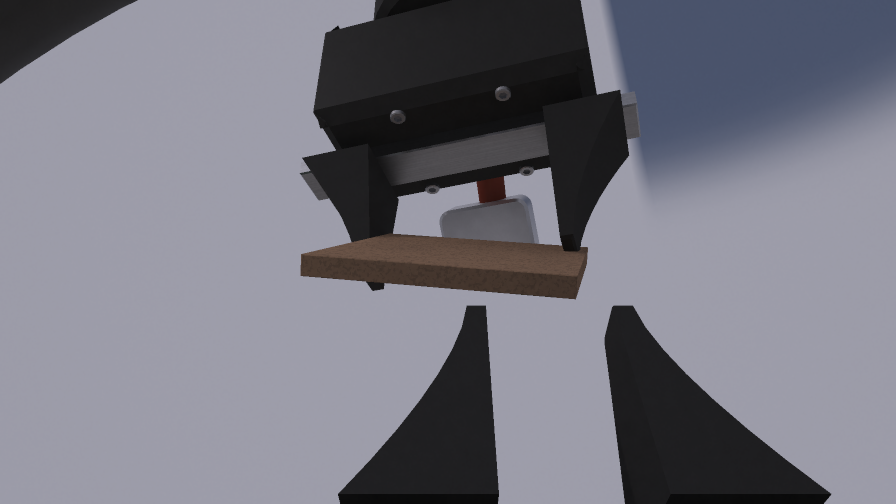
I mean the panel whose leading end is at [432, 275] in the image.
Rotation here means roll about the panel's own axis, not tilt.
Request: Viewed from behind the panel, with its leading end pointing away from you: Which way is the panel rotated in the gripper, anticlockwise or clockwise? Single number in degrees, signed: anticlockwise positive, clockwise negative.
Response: 14
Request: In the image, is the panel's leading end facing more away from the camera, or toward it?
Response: toward
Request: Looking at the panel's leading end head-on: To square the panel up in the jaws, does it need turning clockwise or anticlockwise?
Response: anticlockwise
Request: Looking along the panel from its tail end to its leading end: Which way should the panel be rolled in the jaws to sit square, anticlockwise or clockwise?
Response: clockwise
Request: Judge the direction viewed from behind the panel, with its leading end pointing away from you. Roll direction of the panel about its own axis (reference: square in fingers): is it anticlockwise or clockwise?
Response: anticlockwise
